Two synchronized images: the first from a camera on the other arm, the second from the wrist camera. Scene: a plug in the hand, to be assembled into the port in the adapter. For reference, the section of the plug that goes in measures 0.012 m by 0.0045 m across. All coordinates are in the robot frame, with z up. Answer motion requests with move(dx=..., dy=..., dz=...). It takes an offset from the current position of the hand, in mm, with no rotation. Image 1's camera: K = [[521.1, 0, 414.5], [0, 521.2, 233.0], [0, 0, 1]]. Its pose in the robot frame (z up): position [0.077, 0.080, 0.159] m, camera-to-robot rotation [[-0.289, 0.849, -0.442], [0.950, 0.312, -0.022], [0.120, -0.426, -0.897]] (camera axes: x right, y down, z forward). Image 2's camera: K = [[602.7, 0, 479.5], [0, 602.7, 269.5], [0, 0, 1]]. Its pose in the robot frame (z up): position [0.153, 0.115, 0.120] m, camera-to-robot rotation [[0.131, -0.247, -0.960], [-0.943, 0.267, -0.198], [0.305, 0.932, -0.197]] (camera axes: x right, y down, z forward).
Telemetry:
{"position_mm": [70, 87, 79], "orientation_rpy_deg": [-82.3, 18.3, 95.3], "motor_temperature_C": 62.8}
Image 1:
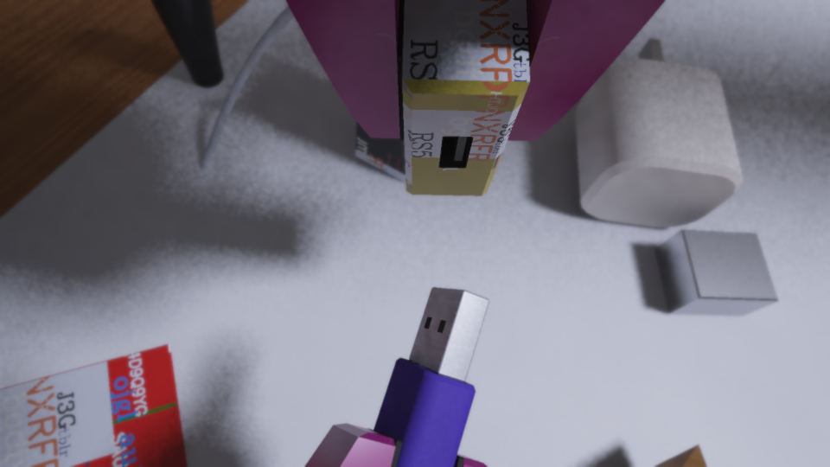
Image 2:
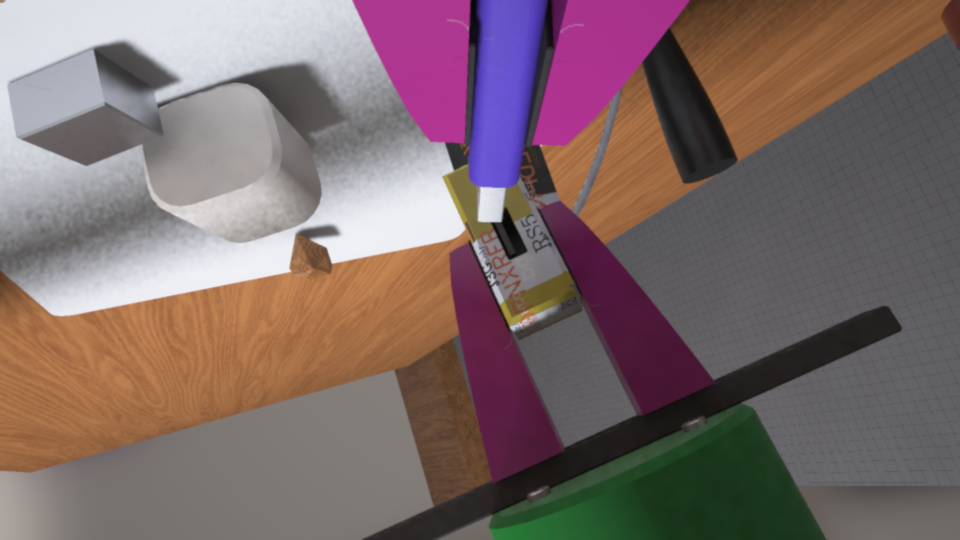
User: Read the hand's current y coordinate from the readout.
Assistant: 87 mm
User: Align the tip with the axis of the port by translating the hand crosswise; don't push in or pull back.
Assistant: move(dx=0, dy=0, dz=-2)
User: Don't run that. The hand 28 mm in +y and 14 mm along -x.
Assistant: move(dx=-14, dy=28, dz=0)
